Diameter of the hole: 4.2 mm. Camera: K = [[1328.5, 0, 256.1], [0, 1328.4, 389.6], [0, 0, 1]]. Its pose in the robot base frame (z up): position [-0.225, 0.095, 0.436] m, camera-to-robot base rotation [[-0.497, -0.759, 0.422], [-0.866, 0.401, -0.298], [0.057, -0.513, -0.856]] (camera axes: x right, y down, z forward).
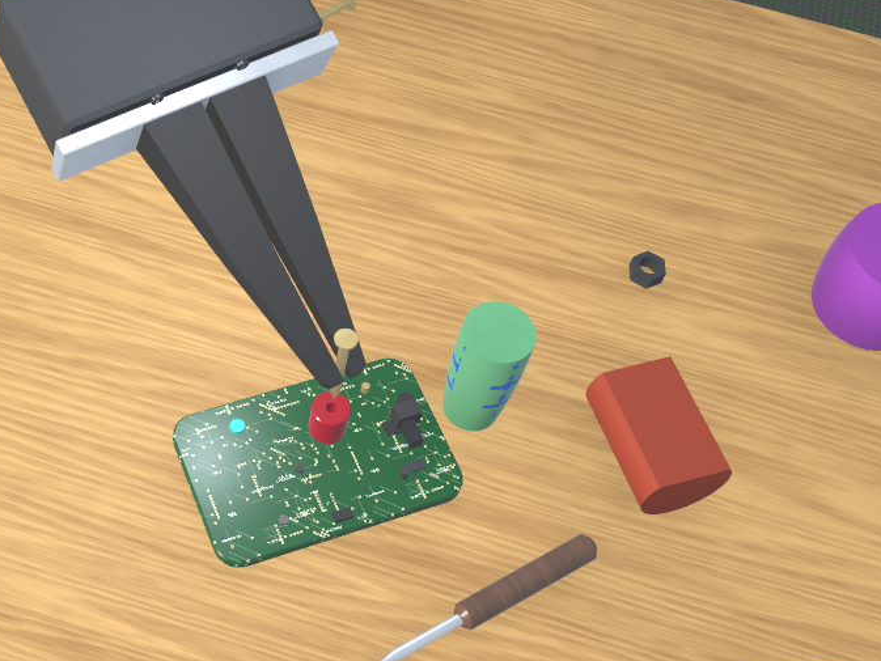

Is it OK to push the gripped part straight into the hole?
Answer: Yes. It's lined up and straight, so push it straight in.
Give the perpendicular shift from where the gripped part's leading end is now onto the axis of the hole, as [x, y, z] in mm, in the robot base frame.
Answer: [0.2, 0.0, 0.0]
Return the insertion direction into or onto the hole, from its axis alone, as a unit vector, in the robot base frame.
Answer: [0.00, 0.00, -1.00]
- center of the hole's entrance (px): (331, 407)
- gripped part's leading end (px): (333, 397)
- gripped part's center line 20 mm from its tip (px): (339, 368)
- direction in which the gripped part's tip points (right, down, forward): [-0.05, 0.51, 0.86]
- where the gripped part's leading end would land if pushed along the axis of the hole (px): (331, 408)
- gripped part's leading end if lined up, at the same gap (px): (333, 397)
